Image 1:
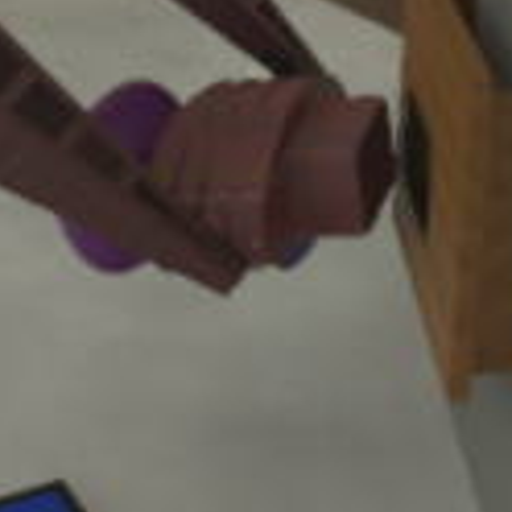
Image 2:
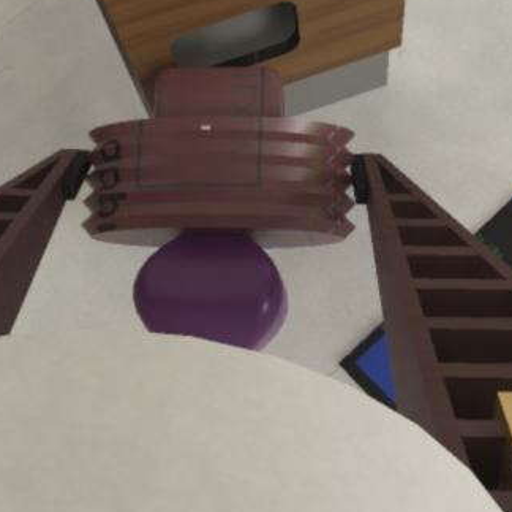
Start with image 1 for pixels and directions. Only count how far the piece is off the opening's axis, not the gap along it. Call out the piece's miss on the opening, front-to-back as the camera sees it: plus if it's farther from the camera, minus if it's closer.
+6.5 mm
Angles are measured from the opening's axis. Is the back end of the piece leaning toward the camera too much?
No
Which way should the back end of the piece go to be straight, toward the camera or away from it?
Toward the camera, by 23°.
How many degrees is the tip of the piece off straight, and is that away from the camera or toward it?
23°, toward the camera
